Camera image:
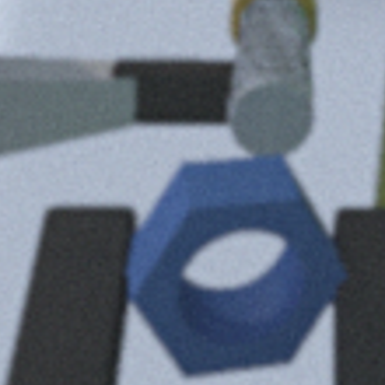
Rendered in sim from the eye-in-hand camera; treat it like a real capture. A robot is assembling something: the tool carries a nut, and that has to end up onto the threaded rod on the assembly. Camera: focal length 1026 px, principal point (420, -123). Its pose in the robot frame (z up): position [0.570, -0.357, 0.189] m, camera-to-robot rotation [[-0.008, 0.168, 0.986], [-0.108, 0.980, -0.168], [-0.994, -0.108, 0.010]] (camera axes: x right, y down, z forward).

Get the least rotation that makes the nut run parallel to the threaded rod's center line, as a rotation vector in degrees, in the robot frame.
[4, 9, -1]
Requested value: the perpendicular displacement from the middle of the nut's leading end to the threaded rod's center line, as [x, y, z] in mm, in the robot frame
[0.0, -1.8, -4.2]
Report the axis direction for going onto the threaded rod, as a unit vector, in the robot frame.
[0.92, -0.36, 0.16]
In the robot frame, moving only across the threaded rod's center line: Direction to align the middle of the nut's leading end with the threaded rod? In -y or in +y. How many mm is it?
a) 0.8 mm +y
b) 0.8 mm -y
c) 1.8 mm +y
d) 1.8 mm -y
d
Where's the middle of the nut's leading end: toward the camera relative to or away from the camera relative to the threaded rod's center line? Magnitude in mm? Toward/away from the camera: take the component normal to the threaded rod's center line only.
away, 1.6 mm
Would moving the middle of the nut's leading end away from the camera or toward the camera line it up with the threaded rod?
toward
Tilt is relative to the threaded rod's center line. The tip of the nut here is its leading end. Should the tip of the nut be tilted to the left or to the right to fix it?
The tip should be tilted to the right.
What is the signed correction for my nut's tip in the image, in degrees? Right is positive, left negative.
10°
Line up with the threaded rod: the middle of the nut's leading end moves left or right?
right
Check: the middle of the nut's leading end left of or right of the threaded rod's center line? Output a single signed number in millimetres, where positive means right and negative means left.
-4.2
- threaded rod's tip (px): (271, 121)
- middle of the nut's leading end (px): (229, 236)
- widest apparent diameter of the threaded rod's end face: 85 px
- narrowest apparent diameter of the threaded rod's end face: 77 px
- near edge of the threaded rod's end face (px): (274, 81)
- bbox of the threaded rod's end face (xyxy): [229, 82, 313, 159]
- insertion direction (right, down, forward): [-0.13, -0.21, 0.97]
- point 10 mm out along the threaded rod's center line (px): (270, 156)
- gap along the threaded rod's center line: 25.9 mm
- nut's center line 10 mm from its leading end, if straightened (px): (224, 289)
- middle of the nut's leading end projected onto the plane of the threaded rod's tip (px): (239, 131)
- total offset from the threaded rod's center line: 4.5 mm
